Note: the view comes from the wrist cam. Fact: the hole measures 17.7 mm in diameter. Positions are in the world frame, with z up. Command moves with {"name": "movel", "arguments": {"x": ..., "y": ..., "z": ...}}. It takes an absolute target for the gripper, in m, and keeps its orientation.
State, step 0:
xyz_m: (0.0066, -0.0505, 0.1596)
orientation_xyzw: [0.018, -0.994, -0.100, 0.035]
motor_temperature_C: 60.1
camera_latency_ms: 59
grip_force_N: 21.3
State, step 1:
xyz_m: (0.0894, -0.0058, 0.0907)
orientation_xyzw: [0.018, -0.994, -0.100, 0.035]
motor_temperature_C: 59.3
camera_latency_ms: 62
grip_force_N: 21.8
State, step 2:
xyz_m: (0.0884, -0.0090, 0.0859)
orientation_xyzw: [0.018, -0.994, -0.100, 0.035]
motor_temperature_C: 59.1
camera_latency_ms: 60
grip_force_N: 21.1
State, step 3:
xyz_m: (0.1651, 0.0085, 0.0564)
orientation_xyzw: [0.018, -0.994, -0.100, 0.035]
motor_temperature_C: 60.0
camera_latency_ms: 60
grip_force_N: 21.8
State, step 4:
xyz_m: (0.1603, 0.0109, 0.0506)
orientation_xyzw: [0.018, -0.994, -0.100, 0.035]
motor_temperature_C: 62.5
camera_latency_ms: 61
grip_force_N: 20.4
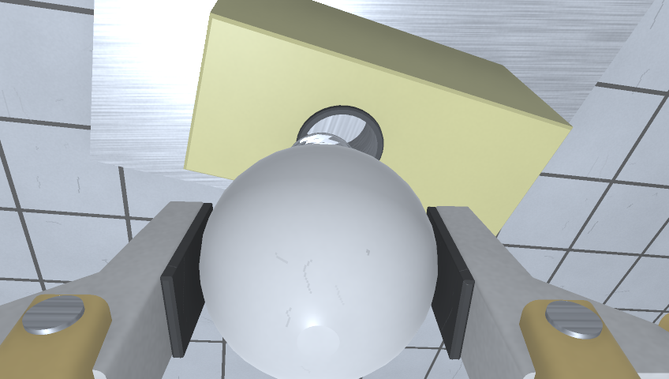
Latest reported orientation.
[0.018, -0.994, -0.100, 0.035]
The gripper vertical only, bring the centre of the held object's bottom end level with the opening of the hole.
{"name": "movel", "arguments": {"x": 0.1603, "y": 0.0109, "z": 0.0430}}
